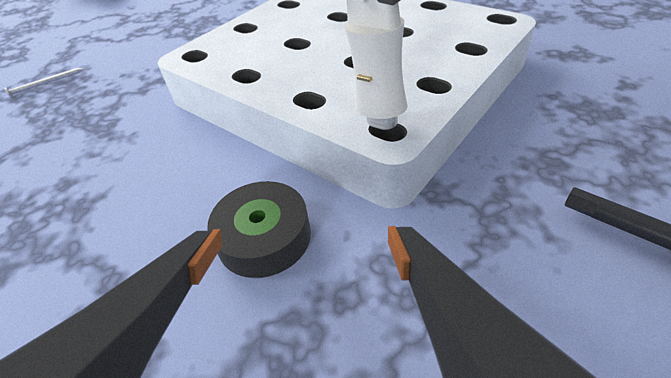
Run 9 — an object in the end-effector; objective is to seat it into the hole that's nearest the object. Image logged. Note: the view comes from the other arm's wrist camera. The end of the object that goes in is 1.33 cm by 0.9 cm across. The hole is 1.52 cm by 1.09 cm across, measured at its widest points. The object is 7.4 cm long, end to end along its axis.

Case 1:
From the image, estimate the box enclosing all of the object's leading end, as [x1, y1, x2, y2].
[368, 115, 397, 129]
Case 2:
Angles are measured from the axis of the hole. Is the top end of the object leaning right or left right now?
Left
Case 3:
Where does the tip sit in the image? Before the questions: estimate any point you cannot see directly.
[382, 122]
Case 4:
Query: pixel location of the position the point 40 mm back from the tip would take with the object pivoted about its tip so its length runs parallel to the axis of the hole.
[382, 27]
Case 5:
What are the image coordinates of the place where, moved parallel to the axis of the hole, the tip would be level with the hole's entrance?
[382, 129]
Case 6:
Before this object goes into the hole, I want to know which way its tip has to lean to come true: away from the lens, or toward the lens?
Away from the lens
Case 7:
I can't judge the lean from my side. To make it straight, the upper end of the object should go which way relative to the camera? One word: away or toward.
toward
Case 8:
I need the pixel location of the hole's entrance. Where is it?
[387, 130]
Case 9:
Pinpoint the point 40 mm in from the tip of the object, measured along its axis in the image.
[373, 24]
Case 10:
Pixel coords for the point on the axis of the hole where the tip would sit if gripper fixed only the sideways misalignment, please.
[387, 123]
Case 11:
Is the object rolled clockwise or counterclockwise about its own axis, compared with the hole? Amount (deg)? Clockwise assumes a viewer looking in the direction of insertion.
0 degrees
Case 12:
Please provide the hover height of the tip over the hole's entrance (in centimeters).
0.4 cm
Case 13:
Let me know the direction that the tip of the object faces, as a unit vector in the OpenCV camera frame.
[0.15, 0.73, 0.66]
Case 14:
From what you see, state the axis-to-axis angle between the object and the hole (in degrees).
6 degrees
